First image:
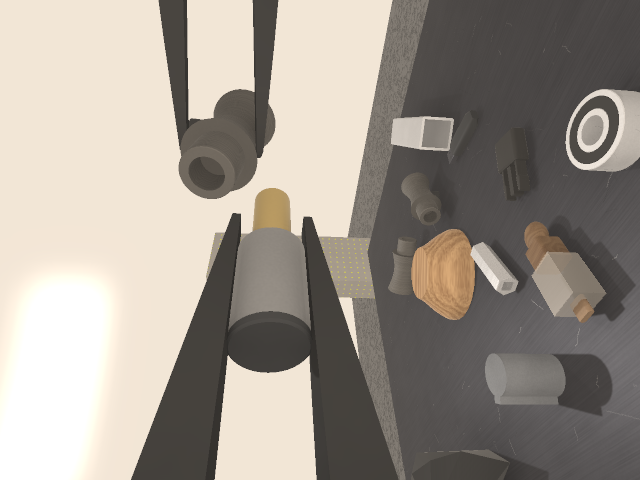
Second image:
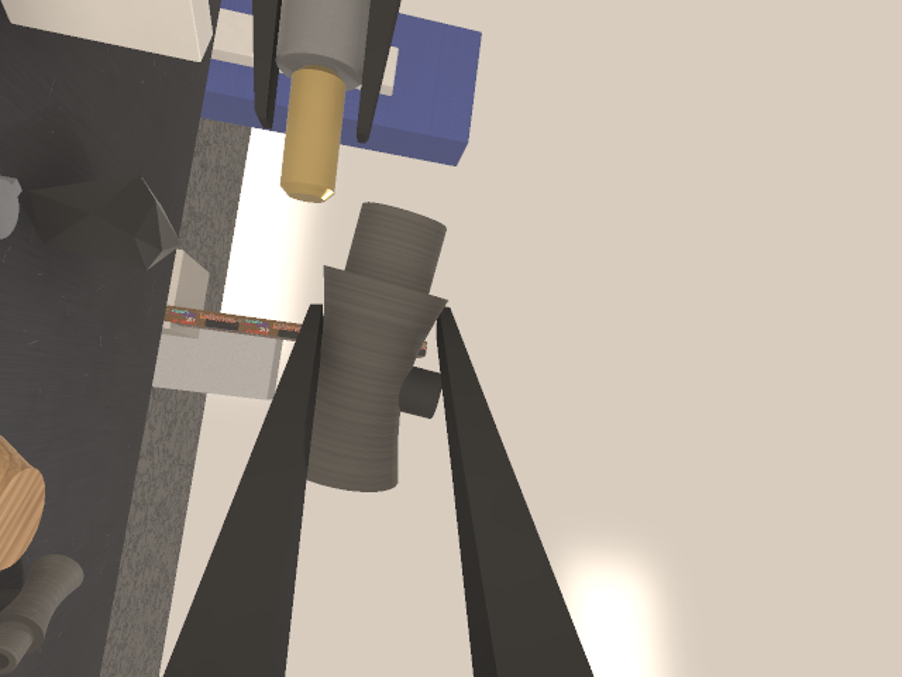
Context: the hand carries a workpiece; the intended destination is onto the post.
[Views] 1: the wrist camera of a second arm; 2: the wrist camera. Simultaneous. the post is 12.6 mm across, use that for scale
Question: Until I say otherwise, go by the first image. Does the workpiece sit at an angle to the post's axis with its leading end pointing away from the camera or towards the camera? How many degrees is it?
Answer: Towards, 3 deg
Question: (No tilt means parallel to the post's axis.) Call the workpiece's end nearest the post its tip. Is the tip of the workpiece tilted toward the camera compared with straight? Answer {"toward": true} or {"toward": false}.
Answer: {"toward": true}
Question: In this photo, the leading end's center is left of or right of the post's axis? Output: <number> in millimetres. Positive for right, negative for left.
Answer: -23.9
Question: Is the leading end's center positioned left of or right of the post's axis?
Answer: Left
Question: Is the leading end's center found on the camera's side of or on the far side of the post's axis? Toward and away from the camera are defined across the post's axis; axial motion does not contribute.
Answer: Camera's side
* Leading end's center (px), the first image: [206, 174]
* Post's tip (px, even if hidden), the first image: [272, 199]
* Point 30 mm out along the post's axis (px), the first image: [273, 160]
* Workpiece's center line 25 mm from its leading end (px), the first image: [225, 148]
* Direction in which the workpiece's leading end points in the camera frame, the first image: [-0.07, 0.55, -0.84]
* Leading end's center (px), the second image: [405, 215]
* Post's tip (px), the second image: [306, 198]
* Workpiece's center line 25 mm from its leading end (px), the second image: [376, 321]
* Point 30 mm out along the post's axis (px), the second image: [292, 324]
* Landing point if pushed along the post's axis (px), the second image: [406, 204]
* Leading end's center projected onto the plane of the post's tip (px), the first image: [205, 177]
